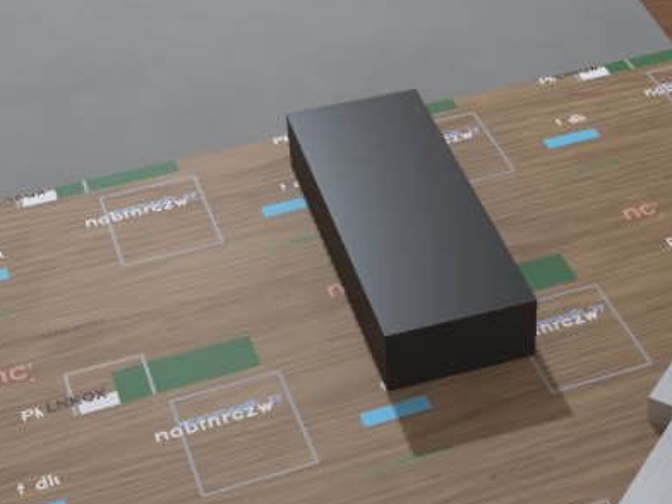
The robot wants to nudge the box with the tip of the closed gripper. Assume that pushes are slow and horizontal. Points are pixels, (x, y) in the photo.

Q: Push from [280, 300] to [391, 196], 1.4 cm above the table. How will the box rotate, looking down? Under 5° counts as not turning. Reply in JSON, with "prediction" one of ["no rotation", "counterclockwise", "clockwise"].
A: {"prediction": "clockwise"}
